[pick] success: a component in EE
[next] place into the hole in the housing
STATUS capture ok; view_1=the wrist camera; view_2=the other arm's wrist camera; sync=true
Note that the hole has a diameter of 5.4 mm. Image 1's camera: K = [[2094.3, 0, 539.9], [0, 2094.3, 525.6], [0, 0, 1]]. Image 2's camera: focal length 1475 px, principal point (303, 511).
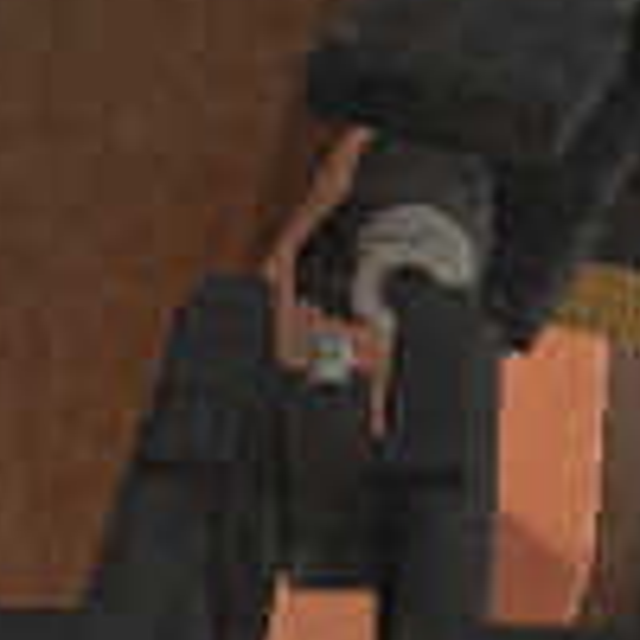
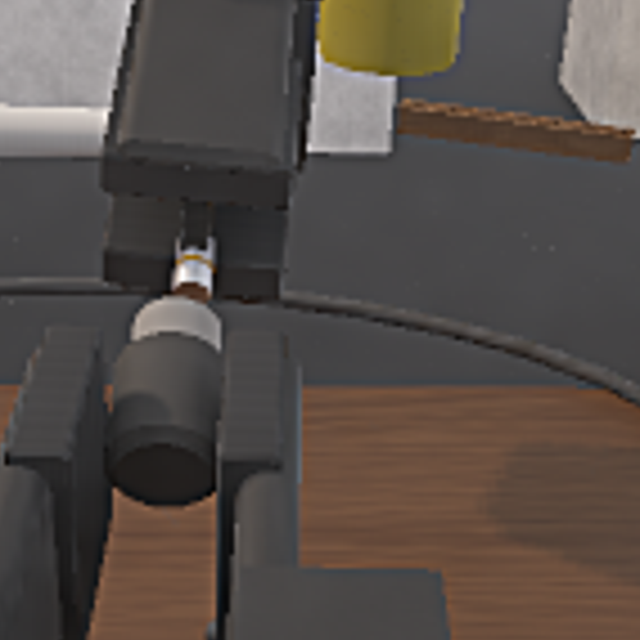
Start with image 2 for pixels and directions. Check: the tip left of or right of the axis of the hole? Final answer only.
right

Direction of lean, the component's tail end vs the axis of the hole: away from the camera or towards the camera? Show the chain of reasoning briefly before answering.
Tip at (191, 293)
10 mm back along its center line: (196, 237)
If it were straight, that would be at (196, 244)
The difference has a component of 7.5 px towards the camera
At about 5.95 px/mm, that's 7.5 / 5.95 = 1.3 mm
Its tail end leans asin(1.3 / 10) = 7° that way, so its tip points away from the camera
=> towards

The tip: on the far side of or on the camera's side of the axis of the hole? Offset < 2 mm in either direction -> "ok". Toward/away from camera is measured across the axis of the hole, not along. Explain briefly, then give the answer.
Image 2: tip at (191, 293), hole at (178, 328)
Image 1: tip at (321, 355), hole at (408, 290)
Let g be the gap along the axis, d the offset away from image 2's camera, and s the offset to the right in image 2
s ≈ 1.3 mm
In image 2 it looks 4.6 mm out along the axis: 0.67 g - 0.74 d = 4.6
In image 1 it looks -6.5 mm across the axis (right is positive): -0.99 d - 0.14 s = -6.5
Solving: g = 13.9 mm, d = 6.4 mm
=> far side

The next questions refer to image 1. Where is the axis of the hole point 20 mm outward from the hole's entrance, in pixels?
(394, 407)

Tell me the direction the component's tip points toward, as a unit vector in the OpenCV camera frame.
[-0.12, -0.56, 0.82]

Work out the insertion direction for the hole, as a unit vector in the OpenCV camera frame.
[0.01, -0.56, 0.83]

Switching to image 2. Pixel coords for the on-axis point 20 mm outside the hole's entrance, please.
(188, 223)

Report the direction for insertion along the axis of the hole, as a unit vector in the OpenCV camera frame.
[-0.01, 0.75, -0.66]

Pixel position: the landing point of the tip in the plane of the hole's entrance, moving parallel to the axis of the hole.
(185, 368)

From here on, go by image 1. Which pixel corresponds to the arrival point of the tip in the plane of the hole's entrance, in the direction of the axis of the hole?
(336, 277)
